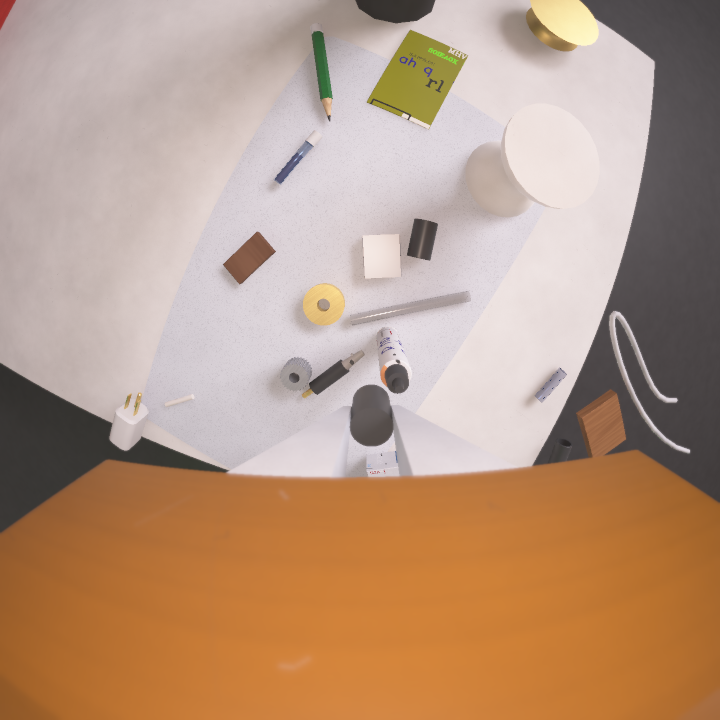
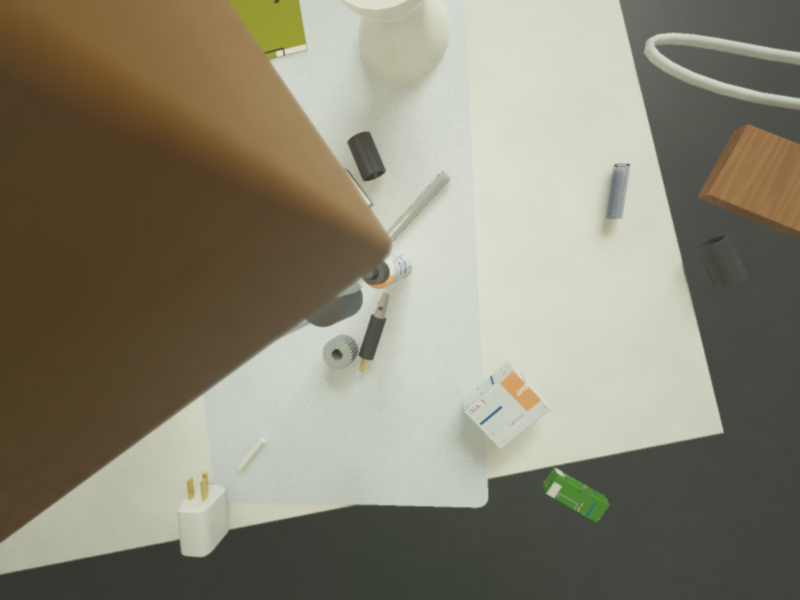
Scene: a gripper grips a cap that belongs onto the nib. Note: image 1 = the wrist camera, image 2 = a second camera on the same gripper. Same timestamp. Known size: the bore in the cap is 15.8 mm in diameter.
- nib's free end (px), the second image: (368, 274)
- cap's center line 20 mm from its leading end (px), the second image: (330, 301)
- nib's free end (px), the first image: (399, 389)
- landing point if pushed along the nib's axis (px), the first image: (371, 395)
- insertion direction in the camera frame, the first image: [0.02, -0.30, 0.95]

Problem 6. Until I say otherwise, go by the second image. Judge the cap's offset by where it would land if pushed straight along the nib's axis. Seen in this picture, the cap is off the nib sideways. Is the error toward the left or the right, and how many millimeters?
Toward the left, 11 mm
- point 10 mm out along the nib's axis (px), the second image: (364, 275)

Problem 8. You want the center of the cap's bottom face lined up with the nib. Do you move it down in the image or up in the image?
up

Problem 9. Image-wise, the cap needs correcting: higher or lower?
Higher
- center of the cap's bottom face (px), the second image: (344, 298)
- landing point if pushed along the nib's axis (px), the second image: (348, 296)

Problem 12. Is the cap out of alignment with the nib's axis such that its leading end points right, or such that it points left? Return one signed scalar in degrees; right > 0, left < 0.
1.3

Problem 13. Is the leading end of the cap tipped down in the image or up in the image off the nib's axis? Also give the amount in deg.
down, 1.6°
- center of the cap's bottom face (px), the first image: (371, 401)
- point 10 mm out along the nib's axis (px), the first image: (401, 396)

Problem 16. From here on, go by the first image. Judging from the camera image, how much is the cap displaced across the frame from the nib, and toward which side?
16 mm toward the left

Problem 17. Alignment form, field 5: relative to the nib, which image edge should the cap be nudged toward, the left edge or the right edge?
Right edge
